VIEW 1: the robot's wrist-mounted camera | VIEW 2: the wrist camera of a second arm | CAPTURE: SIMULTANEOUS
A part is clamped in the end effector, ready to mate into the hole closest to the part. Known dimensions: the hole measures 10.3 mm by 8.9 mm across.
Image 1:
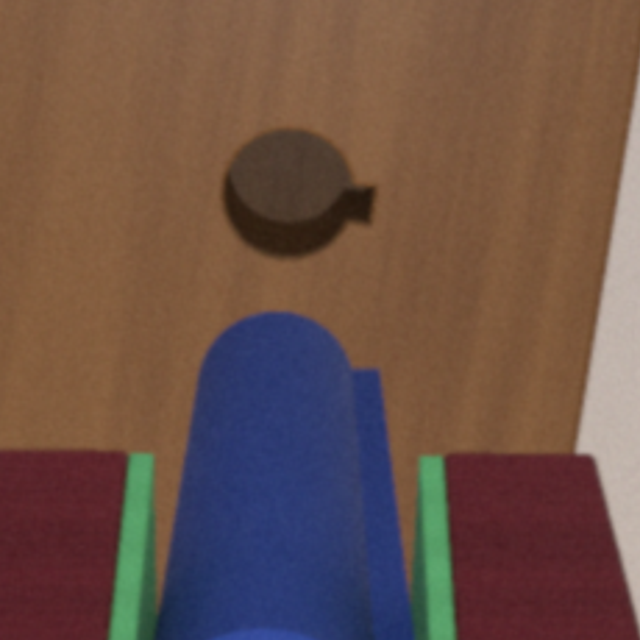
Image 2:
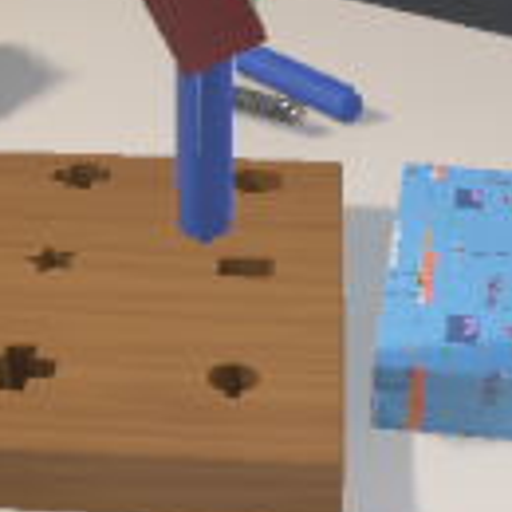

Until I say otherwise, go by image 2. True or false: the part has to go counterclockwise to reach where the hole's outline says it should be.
False.
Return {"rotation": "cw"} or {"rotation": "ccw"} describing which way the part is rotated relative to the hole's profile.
{"rotation": "ccw"}
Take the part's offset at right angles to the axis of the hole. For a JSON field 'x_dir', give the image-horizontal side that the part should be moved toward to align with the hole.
right
